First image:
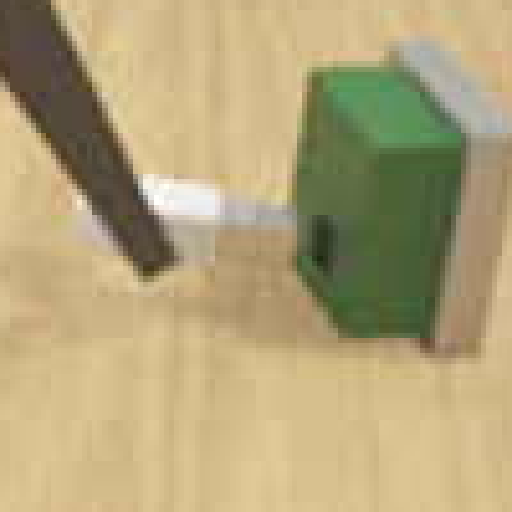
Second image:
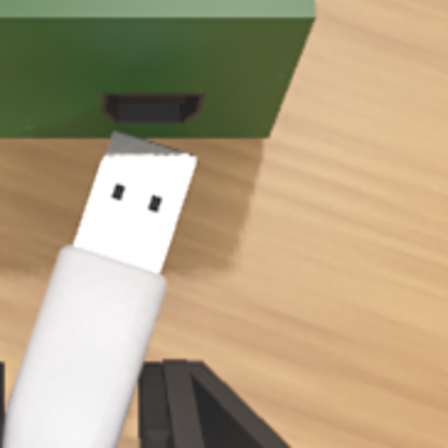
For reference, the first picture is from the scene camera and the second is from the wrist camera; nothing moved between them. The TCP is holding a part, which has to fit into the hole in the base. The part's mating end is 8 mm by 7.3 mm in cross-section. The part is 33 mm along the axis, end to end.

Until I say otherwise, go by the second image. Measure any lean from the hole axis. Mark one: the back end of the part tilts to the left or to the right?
left
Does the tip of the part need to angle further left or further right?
Further left
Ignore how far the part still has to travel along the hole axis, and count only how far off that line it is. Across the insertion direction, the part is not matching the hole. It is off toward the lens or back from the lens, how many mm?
Toward the lens, 1 mm.
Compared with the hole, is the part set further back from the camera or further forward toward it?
Further forward
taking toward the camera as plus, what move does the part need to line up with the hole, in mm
-1 mm
